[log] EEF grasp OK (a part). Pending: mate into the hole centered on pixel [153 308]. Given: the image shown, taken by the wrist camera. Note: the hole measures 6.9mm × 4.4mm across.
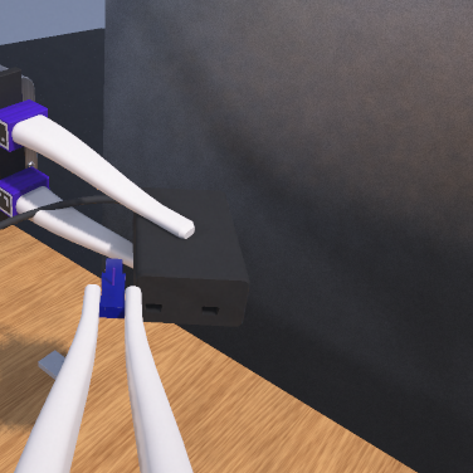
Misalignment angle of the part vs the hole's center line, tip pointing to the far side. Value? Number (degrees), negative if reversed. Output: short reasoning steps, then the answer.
If it were straight, the part would be seen about 41° from end-on
It's seen about 29° from end-on
Its tail end leans 41 - 29 = 12° to the near side, so its tip points to the far side
Final answer: 12

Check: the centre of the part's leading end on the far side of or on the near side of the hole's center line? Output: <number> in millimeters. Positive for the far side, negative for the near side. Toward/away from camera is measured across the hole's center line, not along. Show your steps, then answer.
Tip at [114, 262], hole at [153, 308]
Gap along the axis ≈ 1.7 mm
Pushed straight in, it lands at [114, 259]
Its miss has a component of 48.4 px to the near side
Scale that way ≈ 2.01 px/mm
Offset = 48.4 / 2.01 = 24.1 mm
Final answer: -24.1
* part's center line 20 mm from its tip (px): [112, 292]
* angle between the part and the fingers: 0°
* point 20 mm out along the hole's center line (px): [155, 349]
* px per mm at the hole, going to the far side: 1.9
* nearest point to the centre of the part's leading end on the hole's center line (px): [153, 311]
